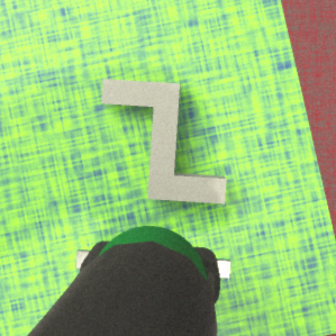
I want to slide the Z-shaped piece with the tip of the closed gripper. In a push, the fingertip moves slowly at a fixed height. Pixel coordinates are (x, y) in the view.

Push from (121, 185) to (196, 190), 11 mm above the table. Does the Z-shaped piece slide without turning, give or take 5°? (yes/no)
no
